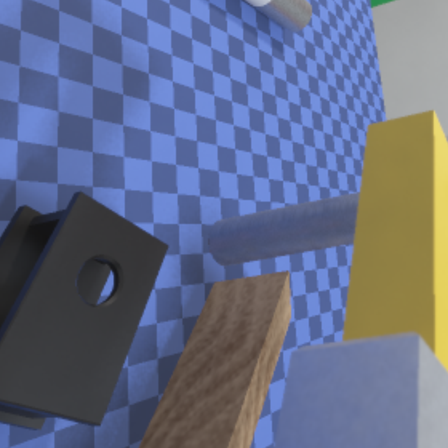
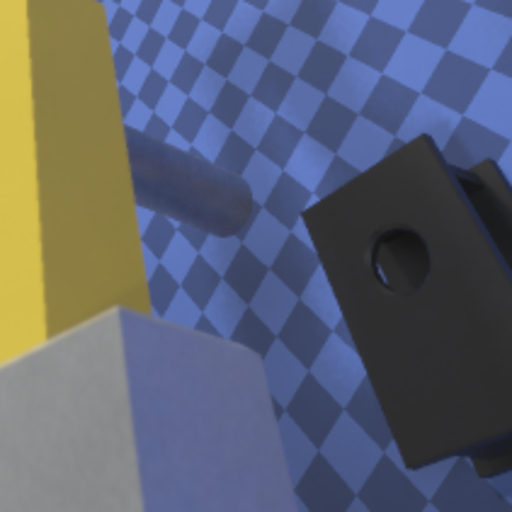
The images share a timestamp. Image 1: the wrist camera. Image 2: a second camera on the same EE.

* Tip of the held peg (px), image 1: (221, 243)
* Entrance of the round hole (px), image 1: (101, 280)
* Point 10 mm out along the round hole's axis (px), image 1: (128, 275)
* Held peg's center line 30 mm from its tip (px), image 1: (331, 222)
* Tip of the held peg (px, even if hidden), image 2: (228, 206)
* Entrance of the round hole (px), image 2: (396, 259)
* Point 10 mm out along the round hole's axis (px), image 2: (363, 249)
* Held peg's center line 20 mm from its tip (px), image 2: (146, 171)
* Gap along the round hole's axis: 41.7 mm
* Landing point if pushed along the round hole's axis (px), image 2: (379, 249)
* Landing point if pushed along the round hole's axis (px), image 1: (99, 266)
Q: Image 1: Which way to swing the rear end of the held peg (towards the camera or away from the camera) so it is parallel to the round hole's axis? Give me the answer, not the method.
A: Towards
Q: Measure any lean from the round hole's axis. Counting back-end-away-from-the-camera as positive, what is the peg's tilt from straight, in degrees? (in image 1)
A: 5 degrees
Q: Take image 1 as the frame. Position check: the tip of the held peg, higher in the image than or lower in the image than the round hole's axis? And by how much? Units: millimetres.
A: Higher, 4.0 mm
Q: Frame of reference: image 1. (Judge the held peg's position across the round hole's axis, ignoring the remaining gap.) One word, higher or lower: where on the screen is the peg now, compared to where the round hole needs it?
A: higher
